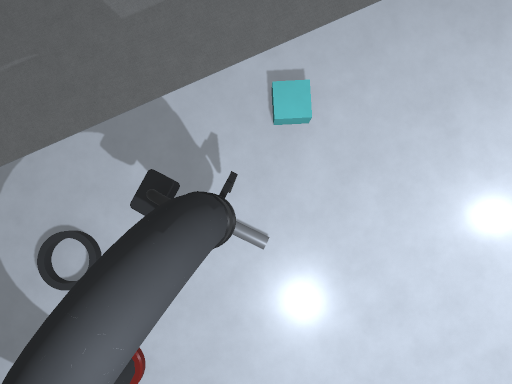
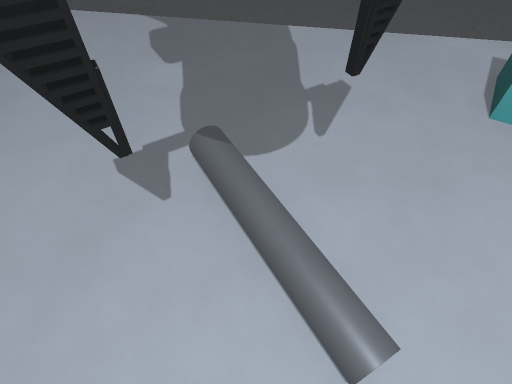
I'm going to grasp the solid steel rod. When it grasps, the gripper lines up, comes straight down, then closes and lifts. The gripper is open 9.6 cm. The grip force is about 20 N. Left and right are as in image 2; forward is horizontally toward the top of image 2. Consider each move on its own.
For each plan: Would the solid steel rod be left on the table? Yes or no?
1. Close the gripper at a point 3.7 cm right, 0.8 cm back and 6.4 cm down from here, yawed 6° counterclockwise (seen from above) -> No
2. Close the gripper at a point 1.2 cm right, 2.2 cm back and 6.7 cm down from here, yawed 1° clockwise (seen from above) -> No
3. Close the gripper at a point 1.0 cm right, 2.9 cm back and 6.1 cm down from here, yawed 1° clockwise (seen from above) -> No
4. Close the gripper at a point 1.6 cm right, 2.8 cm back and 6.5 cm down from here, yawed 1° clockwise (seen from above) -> No
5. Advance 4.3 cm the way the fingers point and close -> Yes
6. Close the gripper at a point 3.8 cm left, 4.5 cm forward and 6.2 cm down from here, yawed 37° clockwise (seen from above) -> Yes
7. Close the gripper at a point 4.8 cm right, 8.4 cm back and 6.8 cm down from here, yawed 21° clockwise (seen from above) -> Yes
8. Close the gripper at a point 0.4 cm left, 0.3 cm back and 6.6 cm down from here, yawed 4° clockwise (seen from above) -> No
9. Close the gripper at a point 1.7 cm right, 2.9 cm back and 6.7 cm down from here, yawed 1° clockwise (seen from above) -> No
